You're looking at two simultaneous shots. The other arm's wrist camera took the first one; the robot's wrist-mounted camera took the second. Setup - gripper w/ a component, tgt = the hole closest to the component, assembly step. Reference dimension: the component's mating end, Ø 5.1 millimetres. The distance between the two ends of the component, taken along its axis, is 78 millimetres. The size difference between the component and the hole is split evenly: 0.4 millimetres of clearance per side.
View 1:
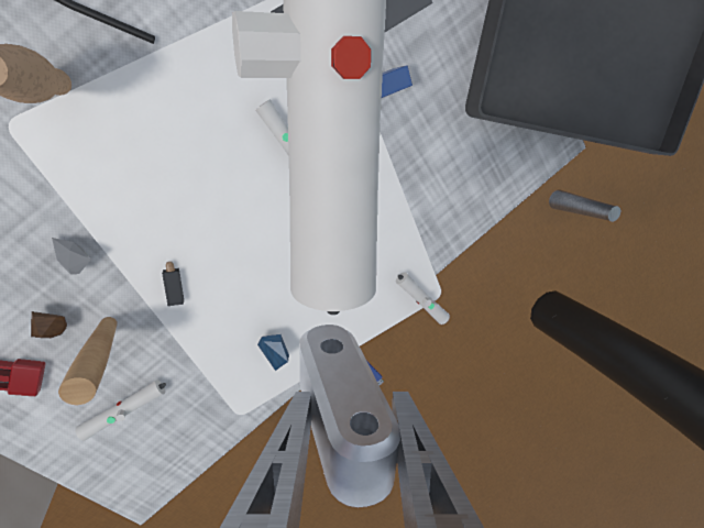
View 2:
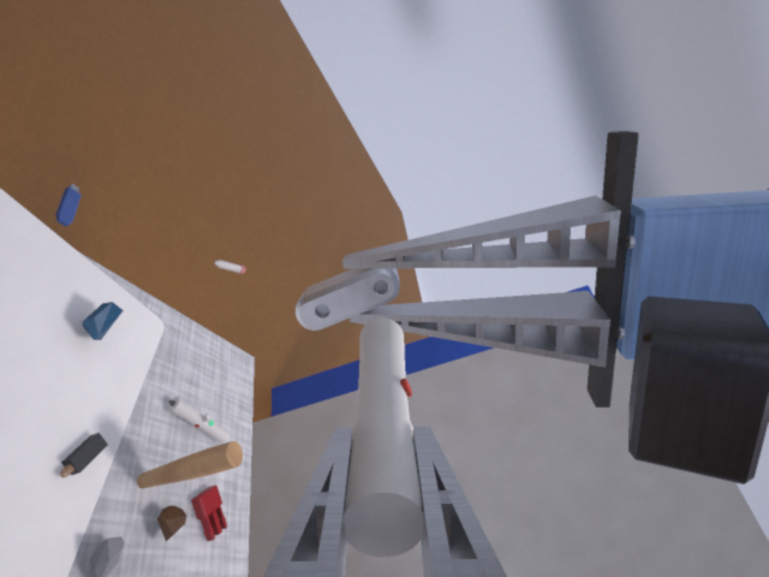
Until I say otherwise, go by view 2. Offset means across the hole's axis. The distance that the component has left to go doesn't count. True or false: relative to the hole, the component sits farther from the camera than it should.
True
